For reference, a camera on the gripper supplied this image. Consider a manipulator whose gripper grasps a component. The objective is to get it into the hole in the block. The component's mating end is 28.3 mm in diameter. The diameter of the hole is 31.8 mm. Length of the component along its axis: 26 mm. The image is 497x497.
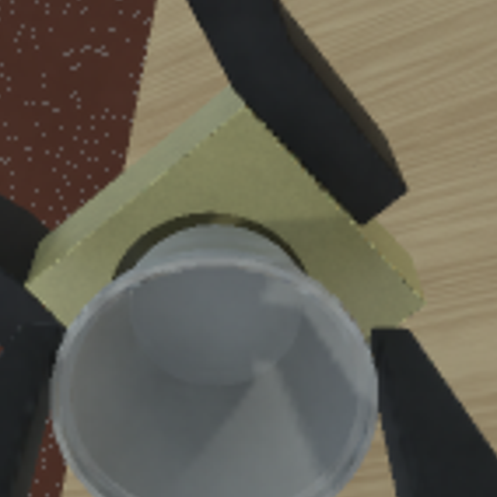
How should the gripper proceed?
It's lined up and straight, so guide it straight in.

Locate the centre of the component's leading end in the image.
(216, 308)

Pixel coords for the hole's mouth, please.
(210, 306)

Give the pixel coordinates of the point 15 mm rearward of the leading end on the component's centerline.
(215, 361)

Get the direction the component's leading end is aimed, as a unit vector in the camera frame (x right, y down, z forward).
[-0.01, -0.30, 0.95]

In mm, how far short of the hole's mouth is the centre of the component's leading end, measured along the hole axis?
1 mm

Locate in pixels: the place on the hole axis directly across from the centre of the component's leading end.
(210, 308)

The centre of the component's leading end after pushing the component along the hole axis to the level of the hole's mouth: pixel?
(216, 306)

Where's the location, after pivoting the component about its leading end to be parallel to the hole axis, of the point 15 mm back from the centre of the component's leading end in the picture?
(215, 361)

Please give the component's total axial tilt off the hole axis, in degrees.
0
